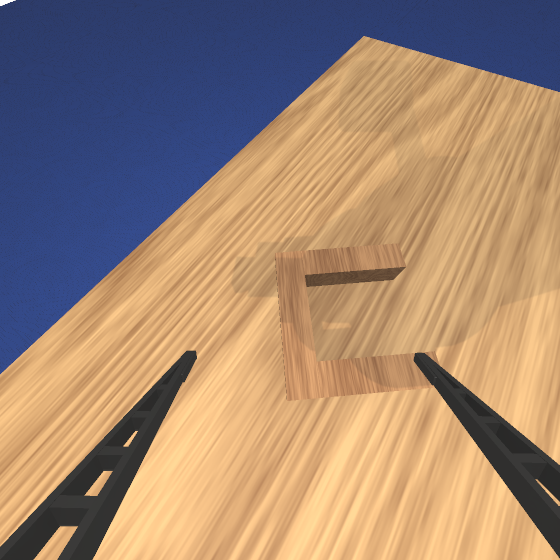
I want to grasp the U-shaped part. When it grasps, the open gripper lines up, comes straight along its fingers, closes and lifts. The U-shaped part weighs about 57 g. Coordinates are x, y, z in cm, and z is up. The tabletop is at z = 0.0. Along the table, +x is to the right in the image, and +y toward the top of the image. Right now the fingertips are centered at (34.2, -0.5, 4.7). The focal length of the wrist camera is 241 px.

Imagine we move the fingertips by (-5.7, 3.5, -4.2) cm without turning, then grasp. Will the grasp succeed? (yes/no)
no

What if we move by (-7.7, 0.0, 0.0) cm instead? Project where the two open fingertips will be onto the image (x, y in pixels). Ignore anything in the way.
(41, 354) and (254, 356)

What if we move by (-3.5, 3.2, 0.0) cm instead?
(141, 292) and (334, 294)
